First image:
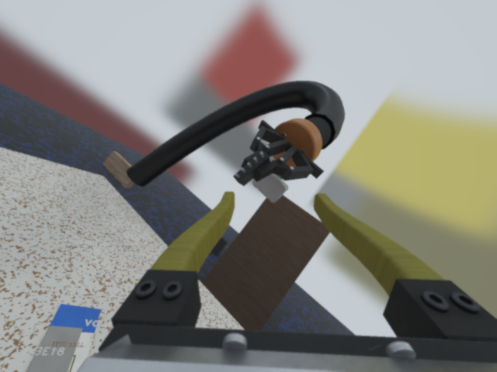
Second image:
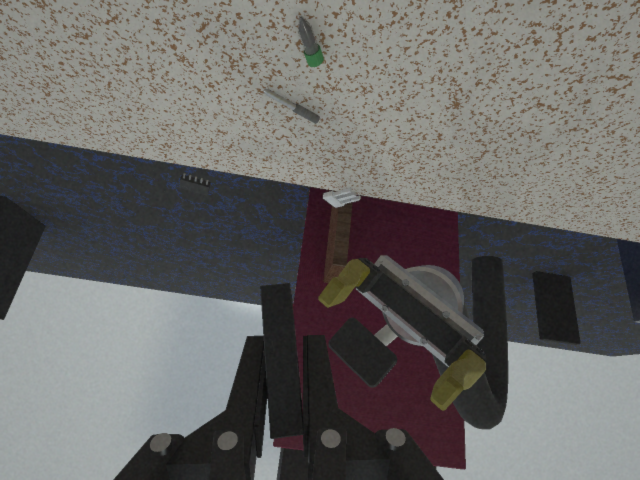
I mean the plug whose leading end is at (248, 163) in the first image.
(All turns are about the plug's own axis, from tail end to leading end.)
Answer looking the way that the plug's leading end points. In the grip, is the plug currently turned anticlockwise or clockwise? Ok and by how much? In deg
Anticlockwise, 6 deg
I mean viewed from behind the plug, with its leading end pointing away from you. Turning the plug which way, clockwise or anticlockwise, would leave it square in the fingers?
Clockwise
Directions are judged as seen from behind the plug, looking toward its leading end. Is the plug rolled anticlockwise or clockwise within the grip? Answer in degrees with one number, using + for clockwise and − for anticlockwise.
-6
